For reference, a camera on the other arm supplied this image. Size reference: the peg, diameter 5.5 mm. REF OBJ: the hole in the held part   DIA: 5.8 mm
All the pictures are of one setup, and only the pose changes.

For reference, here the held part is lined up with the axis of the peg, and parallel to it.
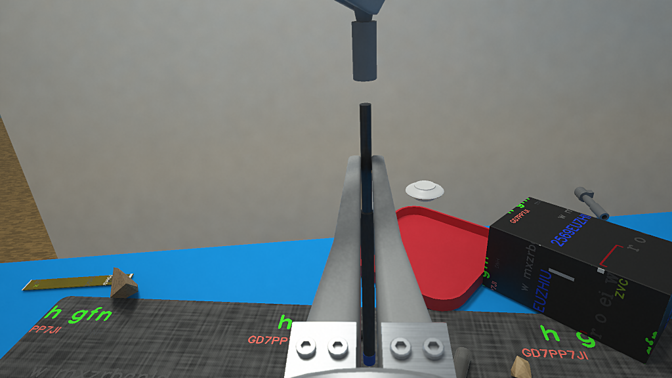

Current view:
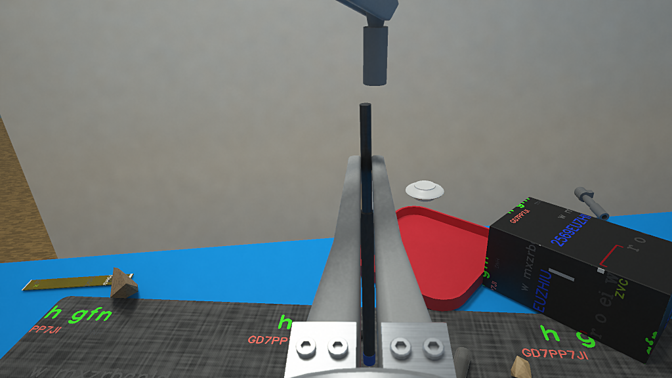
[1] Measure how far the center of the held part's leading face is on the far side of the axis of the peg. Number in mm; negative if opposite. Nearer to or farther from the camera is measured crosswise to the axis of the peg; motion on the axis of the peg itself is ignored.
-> 2

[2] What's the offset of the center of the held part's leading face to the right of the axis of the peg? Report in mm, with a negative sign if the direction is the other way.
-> 4

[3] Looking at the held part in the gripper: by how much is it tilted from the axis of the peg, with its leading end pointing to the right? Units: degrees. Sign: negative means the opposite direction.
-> -1

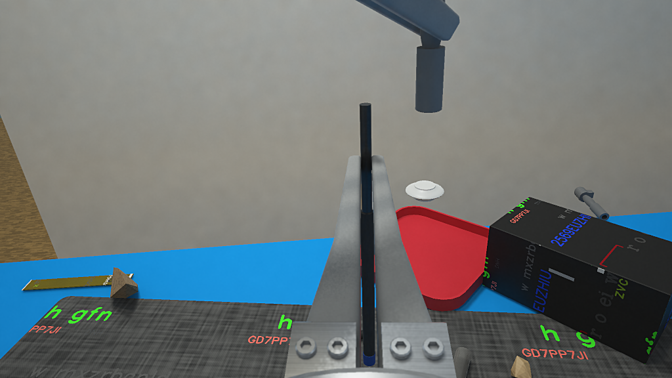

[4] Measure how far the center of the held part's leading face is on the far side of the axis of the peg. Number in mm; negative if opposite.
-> -21

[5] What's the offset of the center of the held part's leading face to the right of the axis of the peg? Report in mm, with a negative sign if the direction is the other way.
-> 27

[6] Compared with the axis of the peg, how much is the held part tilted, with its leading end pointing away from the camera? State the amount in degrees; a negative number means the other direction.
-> 1

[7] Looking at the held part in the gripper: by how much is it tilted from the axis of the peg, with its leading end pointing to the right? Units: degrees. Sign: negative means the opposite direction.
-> 1

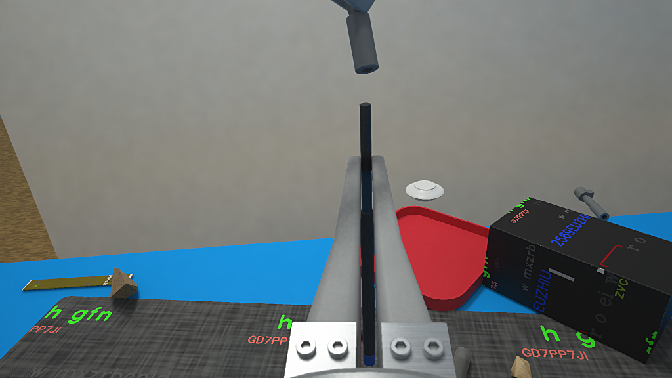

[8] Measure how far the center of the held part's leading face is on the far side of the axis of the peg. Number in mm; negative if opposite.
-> 0

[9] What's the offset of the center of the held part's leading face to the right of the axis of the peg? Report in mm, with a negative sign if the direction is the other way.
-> 1

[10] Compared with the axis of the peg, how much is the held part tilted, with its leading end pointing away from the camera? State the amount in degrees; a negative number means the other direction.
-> -29

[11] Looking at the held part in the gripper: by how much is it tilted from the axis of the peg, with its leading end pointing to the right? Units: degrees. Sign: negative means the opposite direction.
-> 9

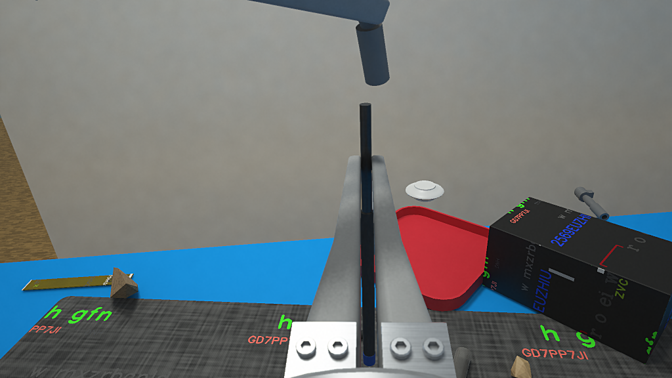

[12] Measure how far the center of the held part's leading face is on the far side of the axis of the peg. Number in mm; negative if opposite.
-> -6

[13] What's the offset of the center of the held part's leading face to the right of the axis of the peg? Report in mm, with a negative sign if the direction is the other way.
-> 6

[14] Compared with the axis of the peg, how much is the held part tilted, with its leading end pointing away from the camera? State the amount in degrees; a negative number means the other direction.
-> 18

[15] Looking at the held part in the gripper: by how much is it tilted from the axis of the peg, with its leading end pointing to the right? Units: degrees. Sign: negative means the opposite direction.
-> 8

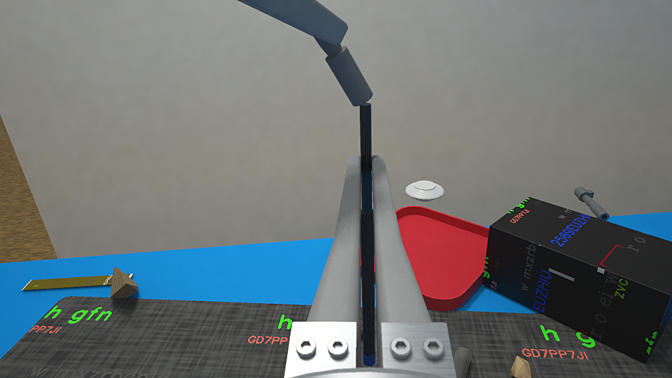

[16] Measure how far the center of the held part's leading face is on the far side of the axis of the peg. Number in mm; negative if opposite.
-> -2

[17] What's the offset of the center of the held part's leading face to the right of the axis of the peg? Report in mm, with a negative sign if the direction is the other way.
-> -1

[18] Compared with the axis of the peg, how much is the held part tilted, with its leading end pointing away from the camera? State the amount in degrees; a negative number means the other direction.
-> 10

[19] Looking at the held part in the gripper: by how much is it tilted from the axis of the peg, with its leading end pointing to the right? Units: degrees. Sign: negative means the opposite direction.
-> 27

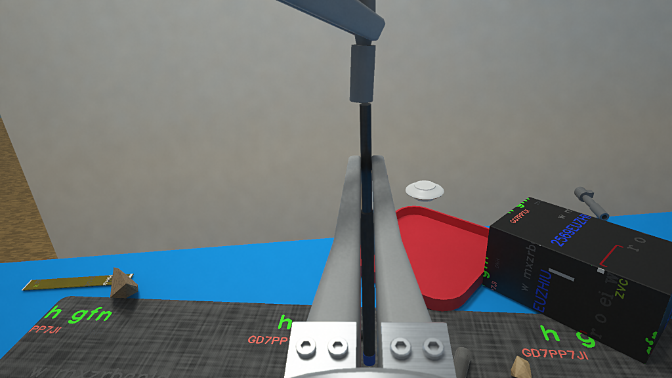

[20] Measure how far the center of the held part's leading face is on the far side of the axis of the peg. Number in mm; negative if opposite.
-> -1

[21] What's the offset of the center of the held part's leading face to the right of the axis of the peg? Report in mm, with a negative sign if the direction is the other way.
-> -2

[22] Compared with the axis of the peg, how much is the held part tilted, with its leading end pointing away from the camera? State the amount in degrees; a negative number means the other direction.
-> -4

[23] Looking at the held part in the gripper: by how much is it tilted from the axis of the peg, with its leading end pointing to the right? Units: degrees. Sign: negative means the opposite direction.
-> -4
